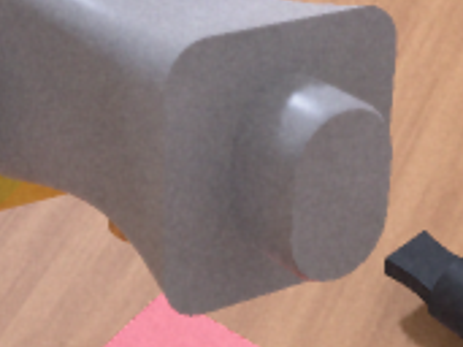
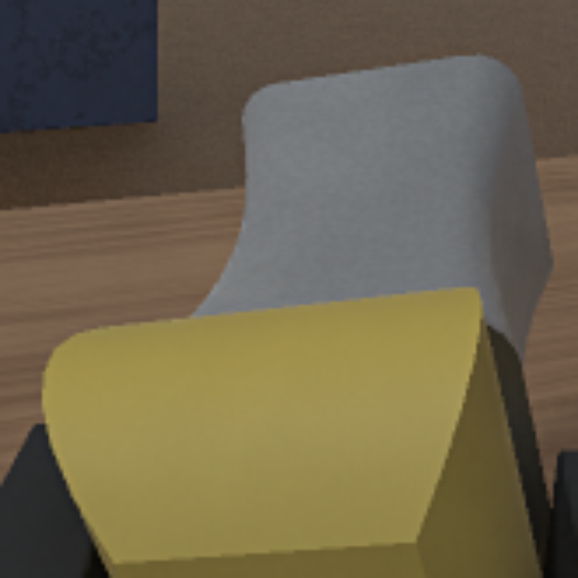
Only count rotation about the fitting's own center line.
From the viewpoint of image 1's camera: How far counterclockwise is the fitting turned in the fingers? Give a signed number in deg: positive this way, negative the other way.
-15
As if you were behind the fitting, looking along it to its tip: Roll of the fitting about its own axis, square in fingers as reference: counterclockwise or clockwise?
Counterclockwise
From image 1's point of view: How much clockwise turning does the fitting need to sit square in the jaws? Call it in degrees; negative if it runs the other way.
-15
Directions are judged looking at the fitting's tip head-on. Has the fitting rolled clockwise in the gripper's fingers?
Yes
